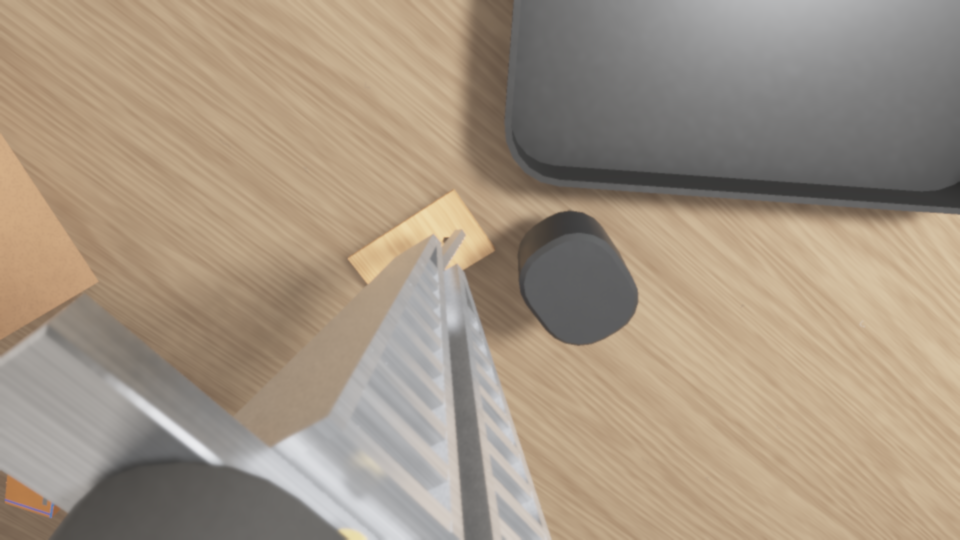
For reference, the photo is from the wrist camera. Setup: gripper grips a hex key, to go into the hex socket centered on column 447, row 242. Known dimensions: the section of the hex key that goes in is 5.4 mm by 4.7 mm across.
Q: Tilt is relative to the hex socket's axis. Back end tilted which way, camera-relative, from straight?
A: Toward the camera.
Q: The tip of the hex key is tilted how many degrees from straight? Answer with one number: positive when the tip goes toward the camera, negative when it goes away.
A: -6°
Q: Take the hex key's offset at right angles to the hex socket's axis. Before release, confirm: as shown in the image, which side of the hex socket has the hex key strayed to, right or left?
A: Right
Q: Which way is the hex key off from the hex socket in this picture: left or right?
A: right
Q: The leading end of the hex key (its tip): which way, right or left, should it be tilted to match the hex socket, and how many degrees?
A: Left, 5°
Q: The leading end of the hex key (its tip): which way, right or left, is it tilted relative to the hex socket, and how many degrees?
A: Right, 5°
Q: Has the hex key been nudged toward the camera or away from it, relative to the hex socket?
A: Toward it
